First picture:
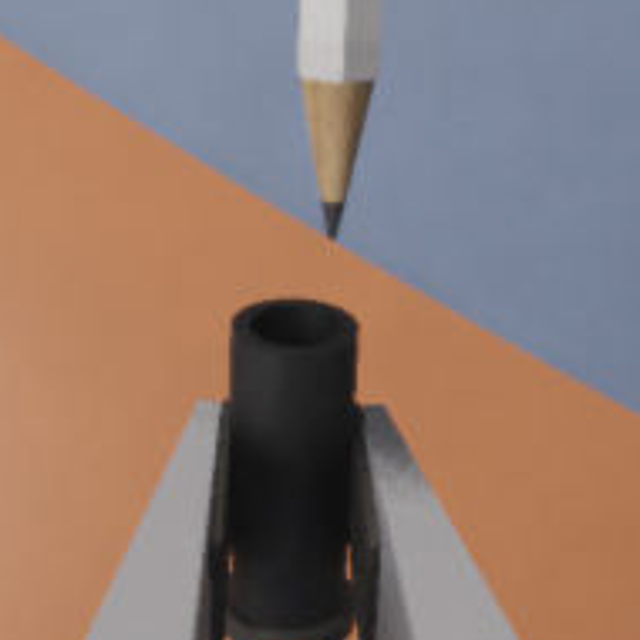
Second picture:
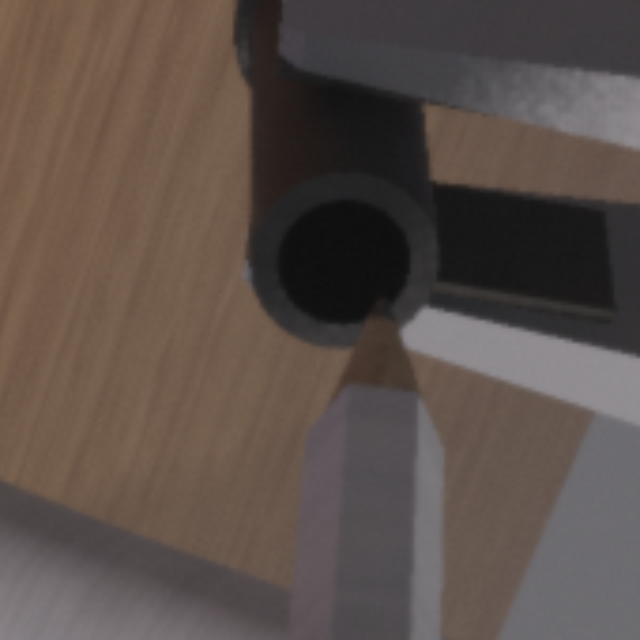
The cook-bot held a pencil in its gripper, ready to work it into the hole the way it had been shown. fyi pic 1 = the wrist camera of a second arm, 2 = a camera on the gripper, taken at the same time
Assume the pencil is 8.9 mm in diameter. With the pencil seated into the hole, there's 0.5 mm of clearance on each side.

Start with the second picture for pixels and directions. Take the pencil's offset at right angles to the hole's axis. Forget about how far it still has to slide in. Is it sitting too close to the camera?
Yes
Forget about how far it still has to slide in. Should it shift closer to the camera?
No
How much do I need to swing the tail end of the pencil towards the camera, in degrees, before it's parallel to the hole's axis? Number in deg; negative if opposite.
-1
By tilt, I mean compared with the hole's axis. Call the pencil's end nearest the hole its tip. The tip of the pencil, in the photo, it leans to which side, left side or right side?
right
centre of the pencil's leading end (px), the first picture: [331, 237]
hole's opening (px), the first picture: [294, 325]
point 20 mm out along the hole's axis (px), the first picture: [300, 149]
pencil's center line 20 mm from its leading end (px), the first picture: [338, 45]
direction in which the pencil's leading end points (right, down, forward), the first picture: [-0.04, 0.99, 0.14]
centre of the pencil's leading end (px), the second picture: [382, 303]
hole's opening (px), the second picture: [343, 263]
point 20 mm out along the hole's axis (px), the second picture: [350, 414]
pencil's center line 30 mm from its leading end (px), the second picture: [368, 559]
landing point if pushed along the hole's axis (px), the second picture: [377, 223]
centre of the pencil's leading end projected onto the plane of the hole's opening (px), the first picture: [327, 334]
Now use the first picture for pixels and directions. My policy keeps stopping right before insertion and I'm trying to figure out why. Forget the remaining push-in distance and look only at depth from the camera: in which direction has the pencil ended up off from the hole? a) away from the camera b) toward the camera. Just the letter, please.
b
